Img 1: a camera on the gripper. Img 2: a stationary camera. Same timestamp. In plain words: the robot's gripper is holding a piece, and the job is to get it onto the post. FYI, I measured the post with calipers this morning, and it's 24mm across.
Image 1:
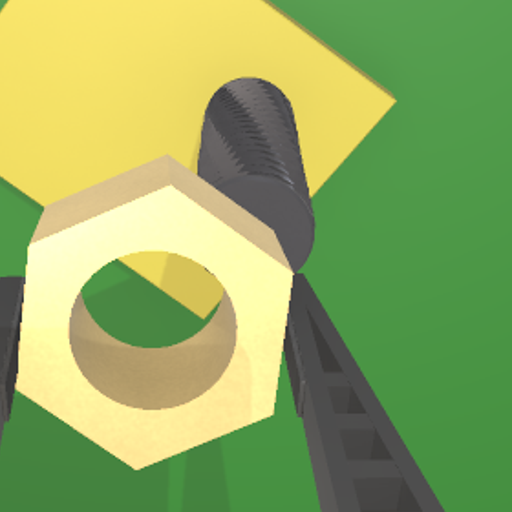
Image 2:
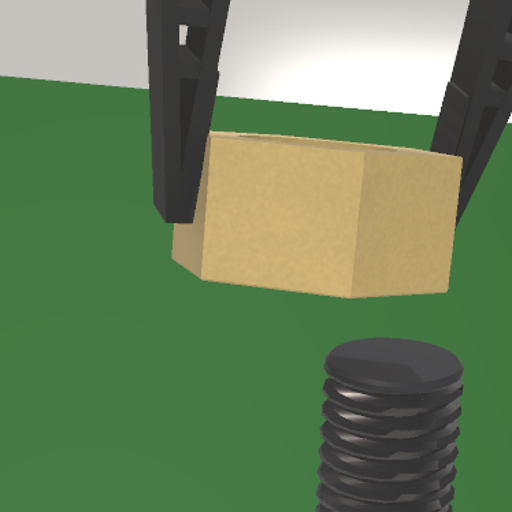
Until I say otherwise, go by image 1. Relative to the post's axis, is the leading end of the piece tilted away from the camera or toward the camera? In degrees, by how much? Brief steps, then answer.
If it were straight, the piece would be seen about 29° from end-on
It's seen about 21° from end-on
Its rear end leans 29 - 21 = 8° toward the camera, so its leading end points away from the camera
So: away, 8°

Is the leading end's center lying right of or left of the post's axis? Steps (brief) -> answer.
Leading end at (152, 280), post at (252, 234)
Gap along the axis ≈ 15.9 mm
Pushed straight on, it lands at (160, 238)
Its miss has a component of 90.7 px left
Scale that way ≈ 5.36 px/mm
Offset = 90.7 / 5.36 = 16.9 mm
So: left

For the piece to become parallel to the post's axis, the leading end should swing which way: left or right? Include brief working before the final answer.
Leading end at (152, 280)
20 mm back along its center line: (152, 330)
If it were straight, that would be at (138, 346)
The difference has a component of 12.9 px right
At about 6.79 px/mm, that's 12.9 / 6.79 = 1.9 mm
Its rear end leans asin(1.9 / 20) = 5° that way, so its leading end points left
So: right

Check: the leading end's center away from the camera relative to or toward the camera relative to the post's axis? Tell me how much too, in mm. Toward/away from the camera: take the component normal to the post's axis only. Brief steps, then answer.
Image 1: leading end at (152, 280), post at (252, 234)
Image 2: leading end at (306, 275), post at (394, 359)
Let g be the gap along the axis, d the offset away from image 1's camera, and s the offset to the right in image 1
s ≈ -16.9 mm
In image 1 it looks 7.4 mm out along the axis: 0.43 g + 0.89 d + 0.11 s = 7.4
In image 2 it looks 12.0 mm out along the axis: 0.94 g - 0.31 d + 0.13 s = 12.0
Solving: g = 16.0 mm, d = 2.7 mm
So: away, 2.7 mm

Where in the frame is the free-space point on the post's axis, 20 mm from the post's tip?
(253, 288)

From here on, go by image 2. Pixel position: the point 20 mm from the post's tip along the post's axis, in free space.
(403, 241)

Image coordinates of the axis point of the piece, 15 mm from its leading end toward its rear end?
(315, 178)

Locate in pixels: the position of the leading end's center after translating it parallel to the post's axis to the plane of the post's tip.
(302, 371)
